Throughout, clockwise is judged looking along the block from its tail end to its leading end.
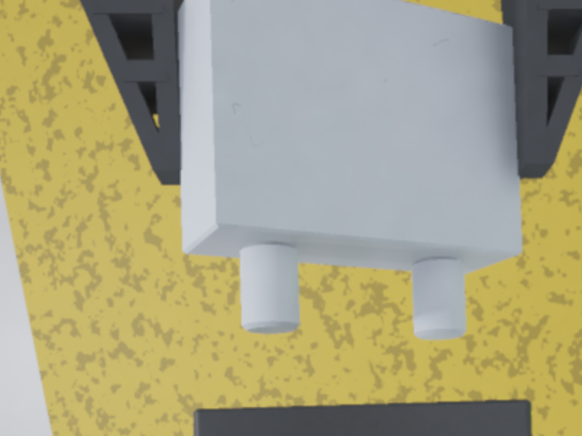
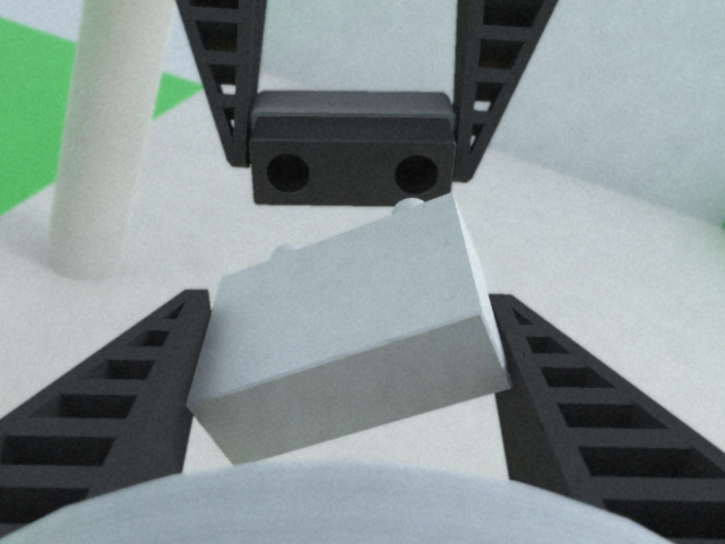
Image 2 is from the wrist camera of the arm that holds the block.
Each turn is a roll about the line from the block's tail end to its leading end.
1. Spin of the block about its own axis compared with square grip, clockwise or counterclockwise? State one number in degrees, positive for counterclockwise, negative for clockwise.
24
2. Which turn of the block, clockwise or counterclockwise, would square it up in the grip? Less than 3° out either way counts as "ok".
clockwise
